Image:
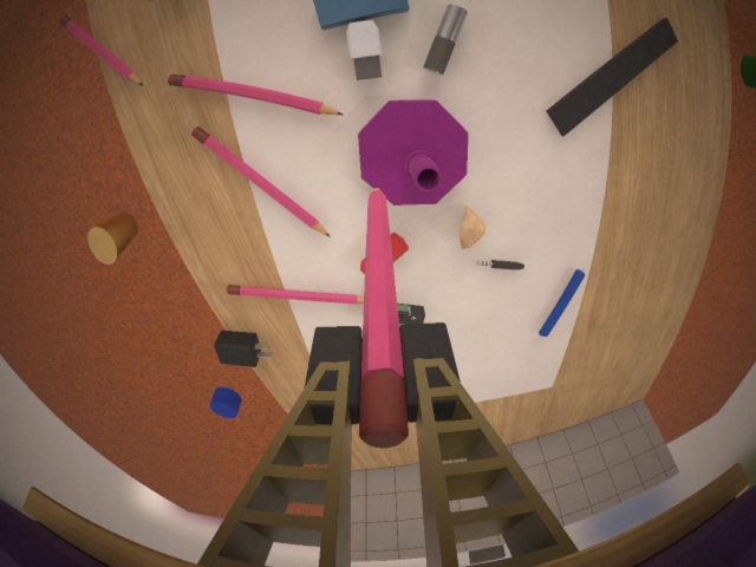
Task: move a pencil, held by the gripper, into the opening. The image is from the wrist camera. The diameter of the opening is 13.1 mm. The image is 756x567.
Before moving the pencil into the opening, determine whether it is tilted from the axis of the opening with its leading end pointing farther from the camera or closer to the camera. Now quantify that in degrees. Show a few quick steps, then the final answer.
Leading end at [376, 188]
50 mm back along its center line: [377, 227]
If it were straight, that would be at [378, 227]
The difference has a component of 0.4 px closer to the camera
At about 2.34 px/mm, that's 0.4 / 2.34 = 0.2 mm
Its tail end leans asin(0.2 / 50) = 0° that way
Answer: 0 deg

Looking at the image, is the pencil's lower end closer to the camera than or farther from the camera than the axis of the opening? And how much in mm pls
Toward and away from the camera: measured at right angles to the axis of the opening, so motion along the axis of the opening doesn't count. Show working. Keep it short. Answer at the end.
Leading end at [376, 188], opening at [428, 179]
Gap along the axis ≈ 19.1 mm
Pushed straight in, it lands at [376, 178]
Its miss has a component of 15.6 px closer to the camera
Scale that way ≈ 1.62 px/mm
Offset = 15.6 / 1.62 = 9.6 mm
Answer: 9.6 mm closer

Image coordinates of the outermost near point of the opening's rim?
[425, 169]

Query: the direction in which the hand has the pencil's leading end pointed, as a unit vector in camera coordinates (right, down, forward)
[-0.01, -0.57, 0.82]

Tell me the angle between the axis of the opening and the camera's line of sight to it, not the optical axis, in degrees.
19

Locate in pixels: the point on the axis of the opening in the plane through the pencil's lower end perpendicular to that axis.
[434, 189]
